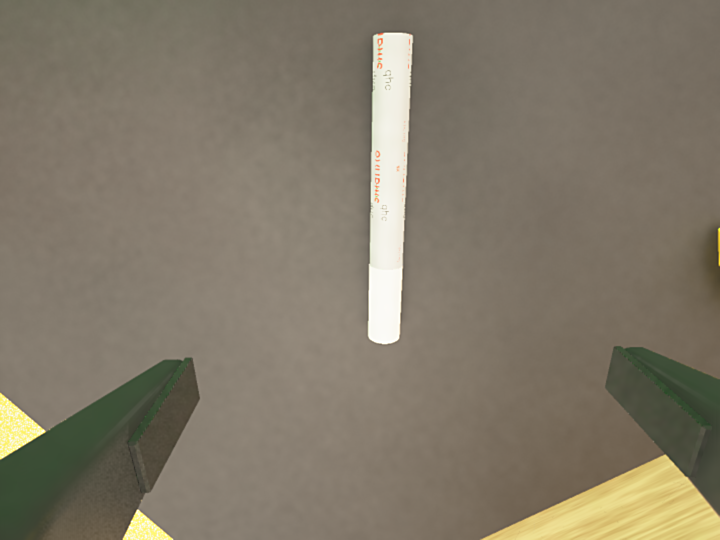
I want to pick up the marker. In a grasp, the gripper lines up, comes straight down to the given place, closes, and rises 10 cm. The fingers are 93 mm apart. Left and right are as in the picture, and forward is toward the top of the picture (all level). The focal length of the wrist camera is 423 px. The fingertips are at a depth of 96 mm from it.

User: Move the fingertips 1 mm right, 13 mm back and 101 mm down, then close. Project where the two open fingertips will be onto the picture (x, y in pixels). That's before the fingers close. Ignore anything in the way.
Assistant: [279, 271] and [481, 266]

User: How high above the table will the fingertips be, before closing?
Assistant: 22 mm

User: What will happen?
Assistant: The fingers miss it, and close on air.
